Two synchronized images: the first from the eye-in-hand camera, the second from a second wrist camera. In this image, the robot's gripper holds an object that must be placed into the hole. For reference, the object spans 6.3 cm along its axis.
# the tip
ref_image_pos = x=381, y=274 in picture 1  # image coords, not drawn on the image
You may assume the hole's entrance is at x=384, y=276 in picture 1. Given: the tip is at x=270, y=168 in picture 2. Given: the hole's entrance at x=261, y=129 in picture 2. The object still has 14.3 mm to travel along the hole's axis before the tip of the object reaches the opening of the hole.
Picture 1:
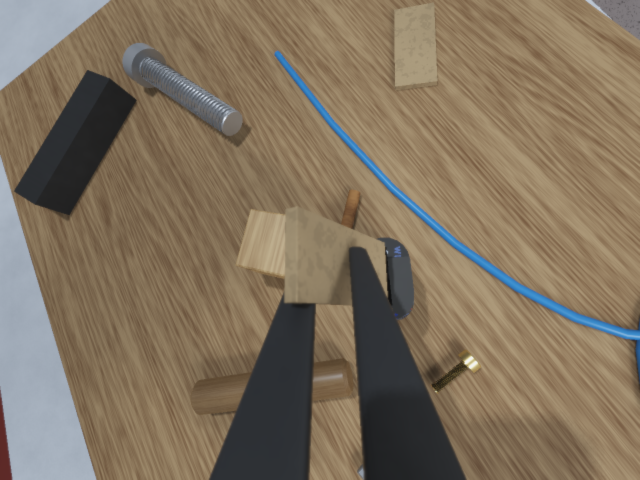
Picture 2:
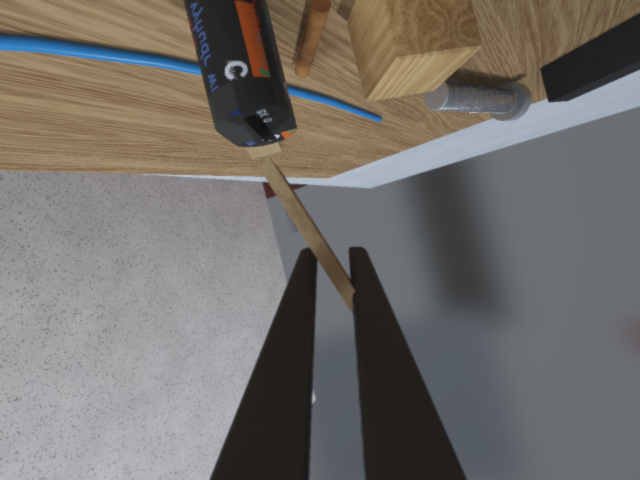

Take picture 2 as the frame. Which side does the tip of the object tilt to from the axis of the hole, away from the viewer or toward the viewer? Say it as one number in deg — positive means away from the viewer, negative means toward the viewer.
+4
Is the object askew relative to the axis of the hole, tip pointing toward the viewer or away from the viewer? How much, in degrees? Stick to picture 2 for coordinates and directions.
away, 4°
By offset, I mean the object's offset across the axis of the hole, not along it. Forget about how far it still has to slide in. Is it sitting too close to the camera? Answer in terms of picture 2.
Yes
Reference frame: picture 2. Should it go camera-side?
No.
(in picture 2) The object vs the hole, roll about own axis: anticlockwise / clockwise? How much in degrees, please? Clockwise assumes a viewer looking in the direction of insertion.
clockwise, 3°
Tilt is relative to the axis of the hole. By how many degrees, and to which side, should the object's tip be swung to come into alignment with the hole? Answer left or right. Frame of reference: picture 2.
19 degrees, right
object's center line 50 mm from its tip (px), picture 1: x=317, y=259
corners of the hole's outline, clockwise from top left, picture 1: x=376, y=248, x=386, y=247, x=392, y=305, x=381, y=306
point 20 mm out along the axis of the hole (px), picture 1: x=380, y=270
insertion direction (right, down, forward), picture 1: [0.25, 0.22, 0.94]
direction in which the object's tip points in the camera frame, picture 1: [0.55, 0.17, 0.81]
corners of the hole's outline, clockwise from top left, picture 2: x=242, y=118, x=257, y=114, x=277, y=138, x=265, y=141
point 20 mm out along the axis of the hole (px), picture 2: x=275, y=185
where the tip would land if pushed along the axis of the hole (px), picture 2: x=261, y=128
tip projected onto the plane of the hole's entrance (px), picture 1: x=384, y=278
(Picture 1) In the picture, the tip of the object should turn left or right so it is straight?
left
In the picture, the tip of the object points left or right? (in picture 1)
right
